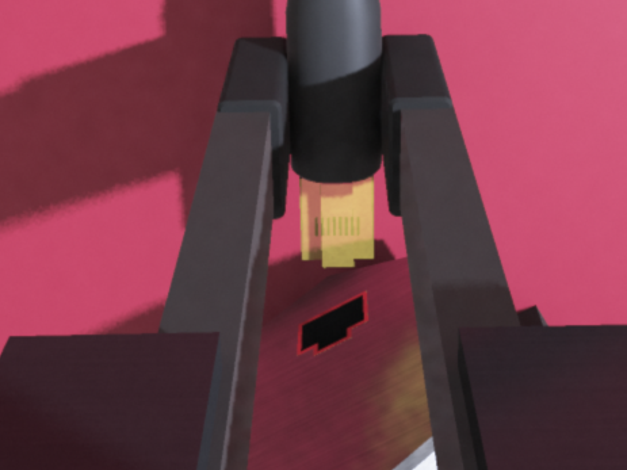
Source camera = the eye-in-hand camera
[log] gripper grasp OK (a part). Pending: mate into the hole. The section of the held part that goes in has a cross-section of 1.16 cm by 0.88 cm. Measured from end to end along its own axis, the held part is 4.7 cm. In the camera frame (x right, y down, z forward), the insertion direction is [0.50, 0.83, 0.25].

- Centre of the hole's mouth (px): (332,322)
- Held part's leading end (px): (337,248)
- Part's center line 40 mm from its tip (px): (333,17)
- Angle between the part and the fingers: 90.0°
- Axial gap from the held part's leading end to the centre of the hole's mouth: 13.5 mm
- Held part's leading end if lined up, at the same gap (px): (292,263)
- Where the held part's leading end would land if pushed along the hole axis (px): (377,310)

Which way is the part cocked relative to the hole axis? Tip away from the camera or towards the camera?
Away

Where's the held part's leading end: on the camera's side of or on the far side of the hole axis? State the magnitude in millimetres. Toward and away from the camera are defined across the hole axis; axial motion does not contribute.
Camera's side, 5.4 mm

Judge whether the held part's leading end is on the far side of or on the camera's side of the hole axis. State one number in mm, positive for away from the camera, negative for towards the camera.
-5.4

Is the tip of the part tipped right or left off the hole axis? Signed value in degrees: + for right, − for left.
-27.2

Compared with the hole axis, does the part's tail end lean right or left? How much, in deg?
Right, 27.2°
